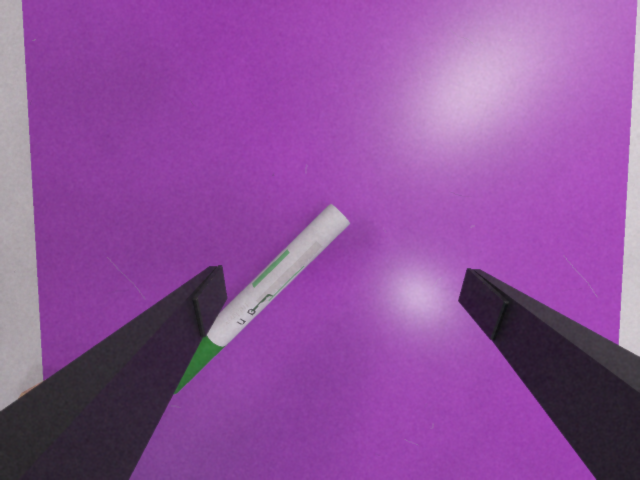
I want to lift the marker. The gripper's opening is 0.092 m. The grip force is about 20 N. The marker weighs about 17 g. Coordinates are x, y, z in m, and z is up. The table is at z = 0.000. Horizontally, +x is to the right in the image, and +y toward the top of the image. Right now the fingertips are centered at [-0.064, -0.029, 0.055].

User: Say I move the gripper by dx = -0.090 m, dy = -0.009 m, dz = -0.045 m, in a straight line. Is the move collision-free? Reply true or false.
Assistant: false

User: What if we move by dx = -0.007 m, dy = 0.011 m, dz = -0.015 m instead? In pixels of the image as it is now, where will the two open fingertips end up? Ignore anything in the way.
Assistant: [221, 249] and [427, 251]

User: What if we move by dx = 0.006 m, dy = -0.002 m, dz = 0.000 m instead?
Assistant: [241, 286] and [477, 289]

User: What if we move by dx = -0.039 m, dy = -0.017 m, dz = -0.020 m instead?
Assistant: [159, 308] and [354, 310]

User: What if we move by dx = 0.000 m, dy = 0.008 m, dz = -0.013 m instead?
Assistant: [236, 257] and [445, 260]
